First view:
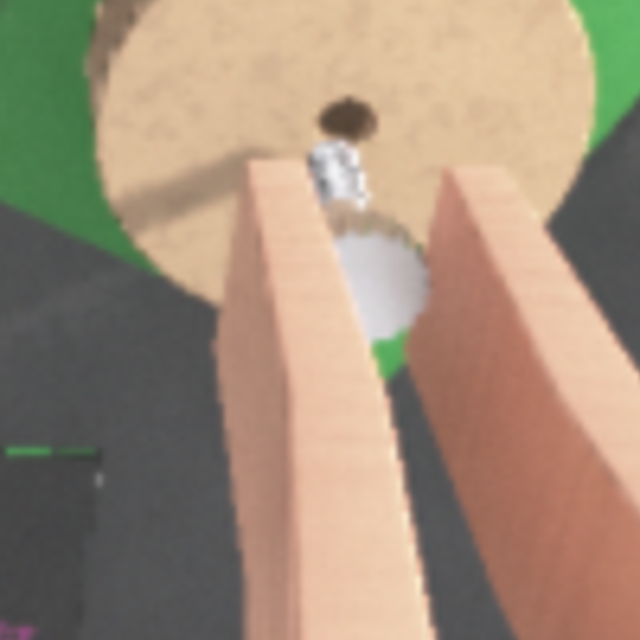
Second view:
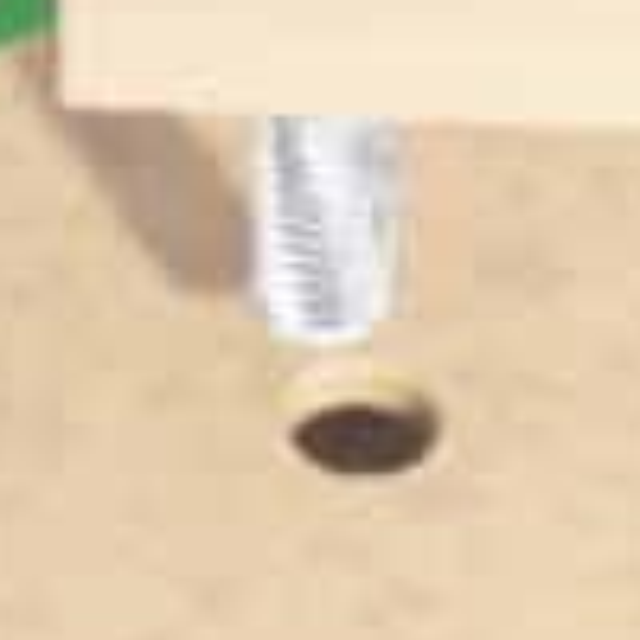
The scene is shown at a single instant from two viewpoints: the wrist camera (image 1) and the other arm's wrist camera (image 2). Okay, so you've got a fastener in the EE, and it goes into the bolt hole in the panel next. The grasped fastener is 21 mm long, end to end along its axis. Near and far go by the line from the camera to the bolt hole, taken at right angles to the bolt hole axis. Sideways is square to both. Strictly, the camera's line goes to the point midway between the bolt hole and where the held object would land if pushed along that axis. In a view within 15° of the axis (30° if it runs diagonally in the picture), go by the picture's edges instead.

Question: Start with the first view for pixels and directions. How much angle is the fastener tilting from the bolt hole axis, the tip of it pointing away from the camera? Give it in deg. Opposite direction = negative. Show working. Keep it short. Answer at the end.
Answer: If it were straight, the fastener would be seen about 34° from end-on
It's seen about 33° from end-on
Its back end leans 34 - 33 = 1° nearer to the camera, so its tip points further from the camera
=> 1

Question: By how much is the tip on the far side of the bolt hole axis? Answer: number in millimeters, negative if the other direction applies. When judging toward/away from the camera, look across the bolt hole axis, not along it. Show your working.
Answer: The first view: tip at (331, 160), bolt hole at (345, 124)
The second view: tip at (318, 302), bolt hole at (361, 417)
Let g be the gap along the axis, d the offset away from the first view's camera, and s the offset to the right in the first view
s ≈ -2.3 mm
In the first view it looks 2.9 mm out along the axis: 0.55 g + 0.84 d + 0.01 s = 2.9
In the second view it looks 4.0 mm out along the axis: 0.71 g - 0.31 d - 0.63 s = 4.0
Solving: g = 4.0 mm, d = 0.9 mm
=> 0.9

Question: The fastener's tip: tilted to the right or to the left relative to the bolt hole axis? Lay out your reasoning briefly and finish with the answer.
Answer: Tip at (331, 160)
20 mm back along its center line: (358, 285)
If it were straight, that would be at (371, 286)
The difference has a component of 11.9 px to the left
At about 11.88 px/mm, that's 11.9 / 11.88 = 1.0 mm
Its back end leans asin(1.0 / 20) = 3° that way, so its tip points to the right
=> Right

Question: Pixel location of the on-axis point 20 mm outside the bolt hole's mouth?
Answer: (386, 244)

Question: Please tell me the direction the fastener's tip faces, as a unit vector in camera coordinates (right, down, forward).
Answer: [0.08, -0.51, 0.86]

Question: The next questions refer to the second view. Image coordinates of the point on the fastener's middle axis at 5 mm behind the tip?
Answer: (324, 194)

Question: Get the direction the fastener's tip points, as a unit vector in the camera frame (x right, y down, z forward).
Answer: [-0.03, 0.69, 0.73]

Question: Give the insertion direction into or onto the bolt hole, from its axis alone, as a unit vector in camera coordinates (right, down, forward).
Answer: [-0.03, 0.64, 0.76]

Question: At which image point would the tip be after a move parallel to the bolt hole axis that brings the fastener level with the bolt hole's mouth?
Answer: (313, 380)

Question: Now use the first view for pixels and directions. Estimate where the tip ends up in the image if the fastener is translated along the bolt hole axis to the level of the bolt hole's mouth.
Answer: (324, 139)

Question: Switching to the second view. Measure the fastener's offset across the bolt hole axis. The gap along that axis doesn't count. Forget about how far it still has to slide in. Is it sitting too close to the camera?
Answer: No

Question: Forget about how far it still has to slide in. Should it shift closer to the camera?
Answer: Yes

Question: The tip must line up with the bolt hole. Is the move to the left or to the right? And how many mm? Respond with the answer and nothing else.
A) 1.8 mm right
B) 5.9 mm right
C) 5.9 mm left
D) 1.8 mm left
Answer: A

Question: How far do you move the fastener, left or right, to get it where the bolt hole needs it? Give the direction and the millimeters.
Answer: 1.8 mm right
